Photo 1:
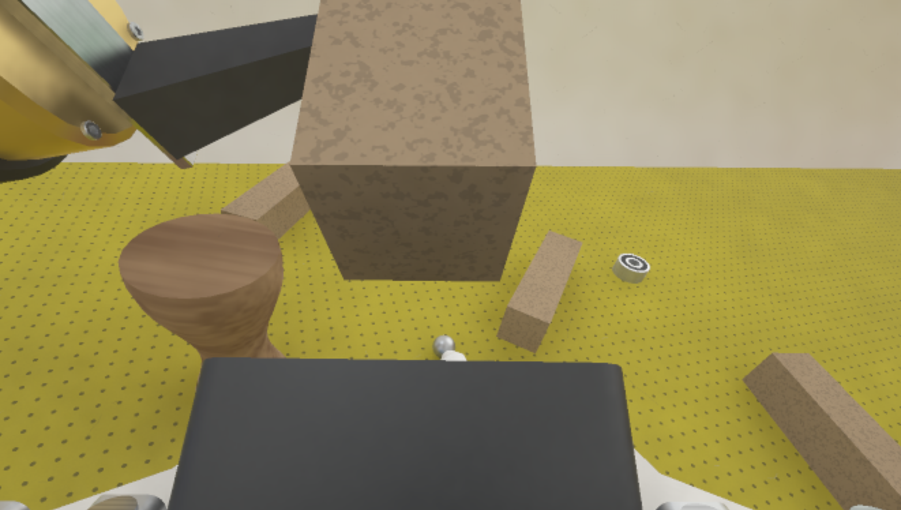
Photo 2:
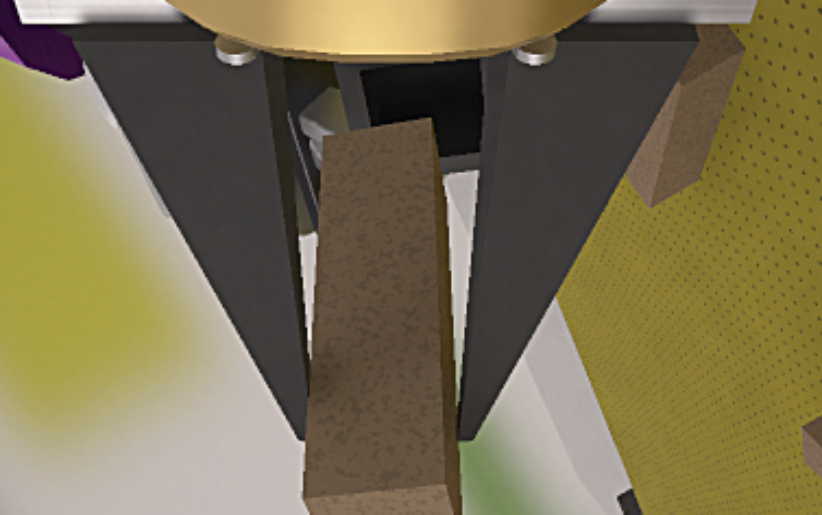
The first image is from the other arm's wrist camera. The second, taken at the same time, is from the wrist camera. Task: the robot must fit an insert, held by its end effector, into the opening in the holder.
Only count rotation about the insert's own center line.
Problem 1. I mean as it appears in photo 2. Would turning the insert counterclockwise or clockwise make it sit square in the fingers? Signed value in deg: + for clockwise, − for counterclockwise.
11
